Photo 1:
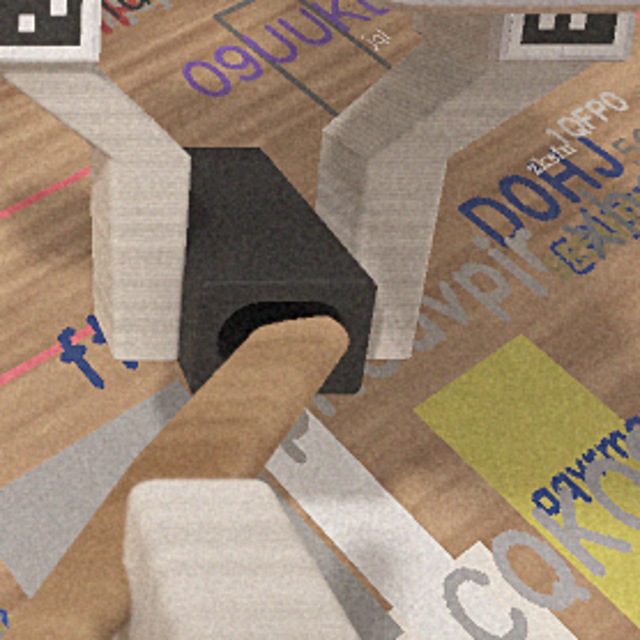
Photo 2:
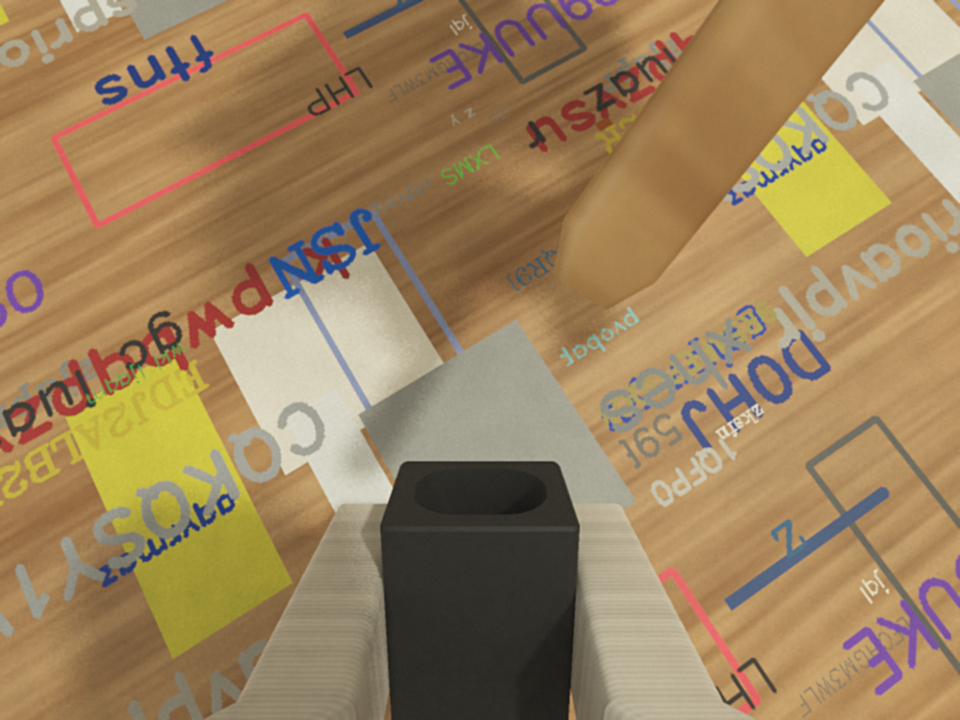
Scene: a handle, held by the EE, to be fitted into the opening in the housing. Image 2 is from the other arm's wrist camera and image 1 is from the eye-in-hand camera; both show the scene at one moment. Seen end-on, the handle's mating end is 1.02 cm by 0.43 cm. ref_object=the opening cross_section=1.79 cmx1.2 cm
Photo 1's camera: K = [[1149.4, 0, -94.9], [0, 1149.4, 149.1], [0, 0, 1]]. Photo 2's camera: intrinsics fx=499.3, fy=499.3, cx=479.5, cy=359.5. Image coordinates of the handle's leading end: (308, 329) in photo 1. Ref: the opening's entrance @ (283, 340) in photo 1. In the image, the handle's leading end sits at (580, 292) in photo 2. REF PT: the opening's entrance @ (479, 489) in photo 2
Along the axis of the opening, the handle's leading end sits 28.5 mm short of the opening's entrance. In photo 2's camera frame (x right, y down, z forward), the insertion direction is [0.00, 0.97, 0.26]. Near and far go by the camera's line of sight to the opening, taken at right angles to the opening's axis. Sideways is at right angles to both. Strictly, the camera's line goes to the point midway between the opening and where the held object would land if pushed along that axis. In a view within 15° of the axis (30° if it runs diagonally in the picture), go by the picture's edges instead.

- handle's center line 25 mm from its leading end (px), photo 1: (235, 418)
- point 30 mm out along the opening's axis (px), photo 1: (369, 478)
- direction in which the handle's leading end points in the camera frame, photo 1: [0.55, -0.19, 0.82]
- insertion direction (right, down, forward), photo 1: [-0.01, -0.35, 0.94]
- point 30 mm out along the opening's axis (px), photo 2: (479, 259)
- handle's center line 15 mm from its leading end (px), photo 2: (706, 127)
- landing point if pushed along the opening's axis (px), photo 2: (565, 581)
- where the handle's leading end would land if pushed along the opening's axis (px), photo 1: (234, 220)

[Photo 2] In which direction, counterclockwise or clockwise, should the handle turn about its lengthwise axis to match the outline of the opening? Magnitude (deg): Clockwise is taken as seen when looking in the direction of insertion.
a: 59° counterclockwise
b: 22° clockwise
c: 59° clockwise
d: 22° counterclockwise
b

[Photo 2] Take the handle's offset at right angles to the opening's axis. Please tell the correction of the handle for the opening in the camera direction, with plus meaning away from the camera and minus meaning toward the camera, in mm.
+17.1 mm

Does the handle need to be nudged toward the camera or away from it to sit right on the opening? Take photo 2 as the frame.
Away from it

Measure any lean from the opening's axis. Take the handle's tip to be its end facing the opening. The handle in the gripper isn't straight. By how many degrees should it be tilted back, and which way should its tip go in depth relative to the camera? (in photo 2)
5°, tip toward the camera

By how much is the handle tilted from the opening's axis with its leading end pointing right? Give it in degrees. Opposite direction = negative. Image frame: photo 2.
-34

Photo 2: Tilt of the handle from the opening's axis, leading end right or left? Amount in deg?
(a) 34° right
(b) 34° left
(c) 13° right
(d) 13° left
b

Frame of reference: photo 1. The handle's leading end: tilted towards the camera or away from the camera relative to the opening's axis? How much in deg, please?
26° away
